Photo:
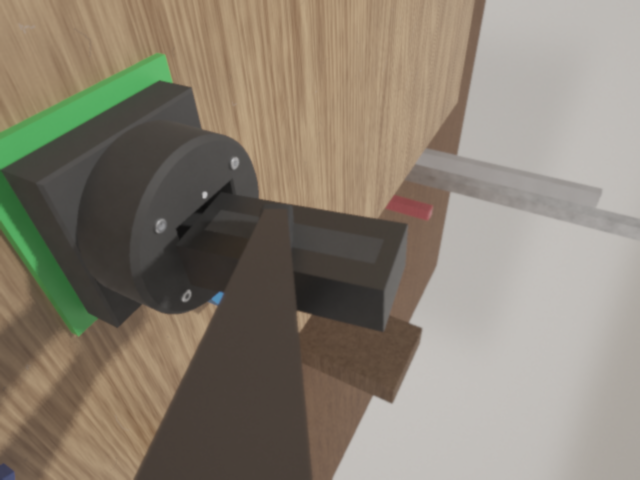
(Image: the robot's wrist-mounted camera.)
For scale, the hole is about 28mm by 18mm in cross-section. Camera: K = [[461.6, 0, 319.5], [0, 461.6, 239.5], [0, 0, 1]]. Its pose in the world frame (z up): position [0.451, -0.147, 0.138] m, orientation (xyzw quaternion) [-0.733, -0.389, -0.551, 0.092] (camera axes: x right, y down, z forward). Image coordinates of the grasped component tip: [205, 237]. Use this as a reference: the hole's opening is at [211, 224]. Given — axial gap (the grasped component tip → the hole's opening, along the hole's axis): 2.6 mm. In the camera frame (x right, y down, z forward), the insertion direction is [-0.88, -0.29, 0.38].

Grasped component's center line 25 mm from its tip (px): [274, 251]
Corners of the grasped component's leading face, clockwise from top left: [220, 192], [231, 231], [190, 285], [175, 245]
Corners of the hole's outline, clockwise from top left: [177, 229], [231, 180], [240, 220], [190, 269]
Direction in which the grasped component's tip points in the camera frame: [-0.93, -0.18, 0.31]
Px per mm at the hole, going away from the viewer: 1.7
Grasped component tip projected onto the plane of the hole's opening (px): [199, 235]
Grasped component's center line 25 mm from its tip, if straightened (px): [269, 261]
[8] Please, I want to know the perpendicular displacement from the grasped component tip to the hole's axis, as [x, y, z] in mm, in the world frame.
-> [0.9, 6.2, 0.0]
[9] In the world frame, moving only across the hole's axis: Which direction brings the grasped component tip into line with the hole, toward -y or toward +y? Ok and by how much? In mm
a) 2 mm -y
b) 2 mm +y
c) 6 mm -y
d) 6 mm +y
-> d
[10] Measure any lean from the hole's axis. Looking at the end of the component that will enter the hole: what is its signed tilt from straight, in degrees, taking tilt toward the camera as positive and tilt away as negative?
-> 3.4°
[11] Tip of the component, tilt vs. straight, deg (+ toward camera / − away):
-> 3.4°
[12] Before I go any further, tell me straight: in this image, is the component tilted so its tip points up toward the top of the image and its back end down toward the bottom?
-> No
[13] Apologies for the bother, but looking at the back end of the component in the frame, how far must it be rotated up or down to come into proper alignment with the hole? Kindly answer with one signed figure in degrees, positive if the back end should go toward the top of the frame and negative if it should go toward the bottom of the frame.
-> -7.6°
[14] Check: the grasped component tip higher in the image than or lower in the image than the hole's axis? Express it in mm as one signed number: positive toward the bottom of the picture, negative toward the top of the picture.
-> 5
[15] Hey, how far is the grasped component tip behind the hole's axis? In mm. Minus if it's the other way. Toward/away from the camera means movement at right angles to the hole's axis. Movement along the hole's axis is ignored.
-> -4
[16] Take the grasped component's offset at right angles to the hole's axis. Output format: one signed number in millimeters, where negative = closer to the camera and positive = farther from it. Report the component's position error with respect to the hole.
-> -4
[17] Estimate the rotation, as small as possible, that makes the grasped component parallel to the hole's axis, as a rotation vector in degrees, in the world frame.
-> [8, 1, 0]
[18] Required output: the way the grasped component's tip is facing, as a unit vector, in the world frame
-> [0.02, -0.14, -0.99]
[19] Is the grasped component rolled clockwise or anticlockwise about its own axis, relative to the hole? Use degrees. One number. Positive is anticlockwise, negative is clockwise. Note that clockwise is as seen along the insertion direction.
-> 0.0
